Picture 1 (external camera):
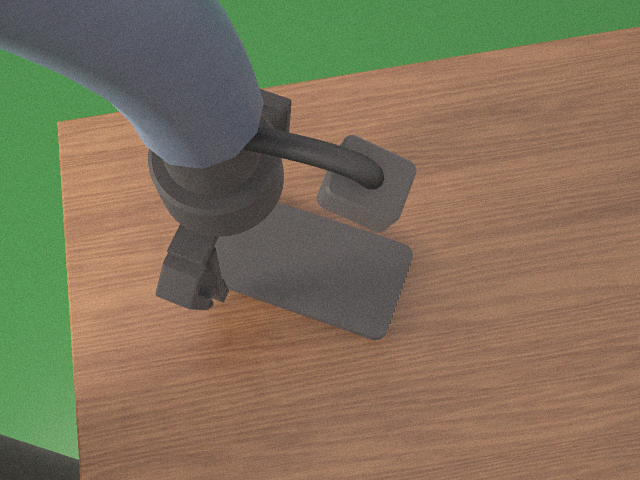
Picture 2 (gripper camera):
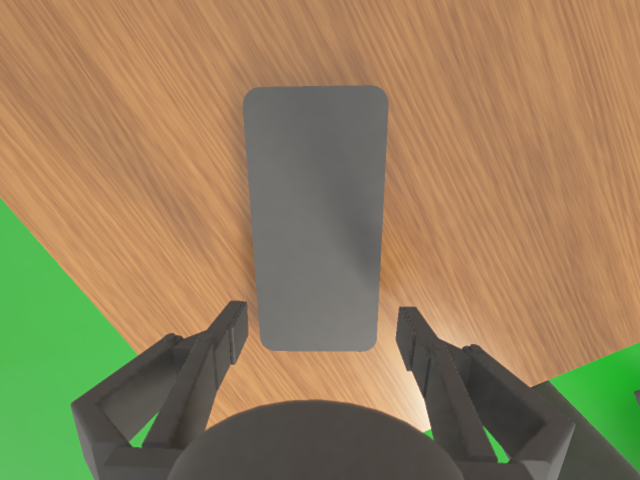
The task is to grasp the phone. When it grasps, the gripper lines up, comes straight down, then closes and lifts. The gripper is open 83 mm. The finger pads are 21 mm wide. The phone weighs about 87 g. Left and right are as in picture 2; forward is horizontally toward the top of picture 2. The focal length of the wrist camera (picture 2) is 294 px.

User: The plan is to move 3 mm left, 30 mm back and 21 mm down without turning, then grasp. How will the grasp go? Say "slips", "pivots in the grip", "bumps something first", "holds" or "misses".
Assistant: holds
